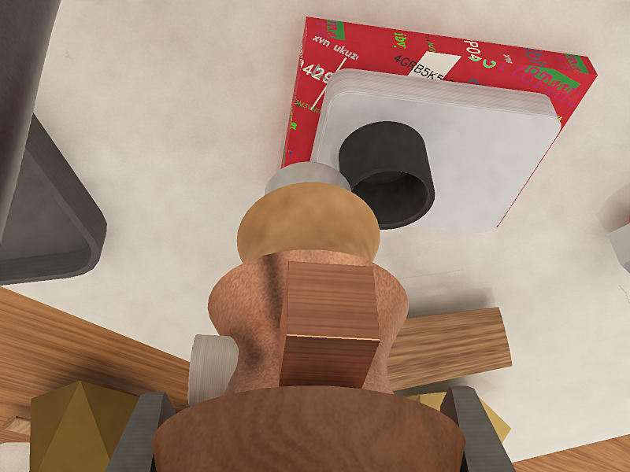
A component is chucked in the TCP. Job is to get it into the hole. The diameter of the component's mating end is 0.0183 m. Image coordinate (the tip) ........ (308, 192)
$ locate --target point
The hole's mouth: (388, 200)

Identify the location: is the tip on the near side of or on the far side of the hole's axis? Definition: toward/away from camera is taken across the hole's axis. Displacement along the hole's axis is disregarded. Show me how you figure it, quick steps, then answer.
Tip at (308, 192), hole at (388, 200)
Gap along the axis ≈ 7.8 mm
Pushed straight in, it lands at (307, 166)
Its miss has a component of 40.5 px to the near side
Scale that way ≈ 3.03 px/mm
Offset = 40.5 / 3.03 = 13.4 mm
Answer: Near side
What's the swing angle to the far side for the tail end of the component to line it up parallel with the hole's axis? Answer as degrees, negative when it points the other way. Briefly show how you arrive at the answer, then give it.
If it were straight, the component would be seen about 47° from end-on
It's seen about 44° from end-on
Its tail end leans 47 - 44 = 3° to the near side, so its tip points to the far side
Answer: 3
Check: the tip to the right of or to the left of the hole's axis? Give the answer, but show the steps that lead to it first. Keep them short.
Tip at (308, 192), hole at (388, 200)
Gap along the axis ≈ 7.8 mm
Pushed straight in, it lands at (307, 166)
Its miss has a component of 77.5 px left
Scale that way ≈ 4.39 px/mm
Offset = 77.5 / 4.39 = 17.7 mm
Answer: Left
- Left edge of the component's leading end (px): (267, 196)
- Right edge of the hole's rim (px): (427, 196)
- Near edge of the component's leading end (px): (303, 162)
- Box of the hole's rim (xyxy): [348, 172, 427, 225]
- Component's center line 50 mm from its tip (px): (308, 420)
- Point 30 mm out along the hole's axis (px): (403, 309)
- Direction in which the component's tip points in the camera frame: [-0.01, -0.75, 0.66]
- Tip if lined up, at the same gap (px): (391, 225)
